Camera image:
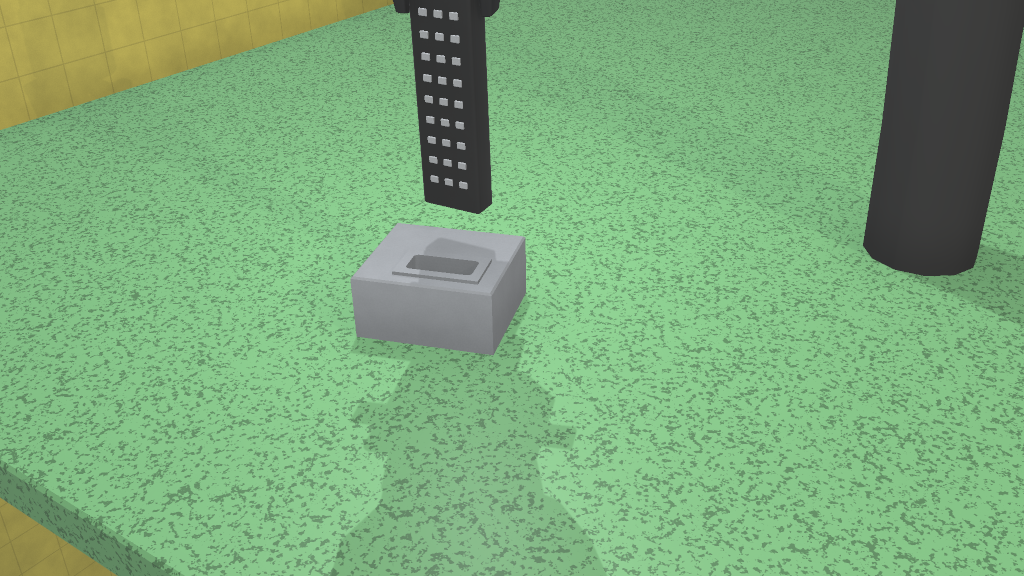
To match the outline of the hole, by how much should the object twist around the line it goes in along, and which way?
Anticlockwise, 14°.
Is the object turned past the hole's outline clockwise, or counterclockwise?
clockwise
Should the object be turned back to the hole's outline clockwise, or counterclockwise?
counterclockwise
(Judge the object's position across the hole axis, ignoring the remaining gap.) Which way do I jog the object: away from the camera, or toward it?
toward
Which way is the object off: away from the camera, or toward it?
away
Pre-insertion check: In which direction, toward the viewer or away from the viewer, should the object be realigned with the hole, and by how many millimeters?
Toward the viewer, 32.3 mm
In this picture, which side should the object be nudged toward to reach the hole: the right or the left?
It should be nudged toward the left.
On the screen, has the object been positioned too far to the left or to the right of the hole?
It has been positioned too far to the right.
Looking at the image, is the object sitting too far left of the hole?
No
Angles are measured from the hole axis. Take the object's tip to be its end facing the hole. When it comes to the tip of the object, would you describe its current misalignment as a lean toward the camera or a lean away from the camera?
Away
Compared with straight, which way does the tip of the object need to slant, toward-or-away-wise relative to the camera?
Toward the camera
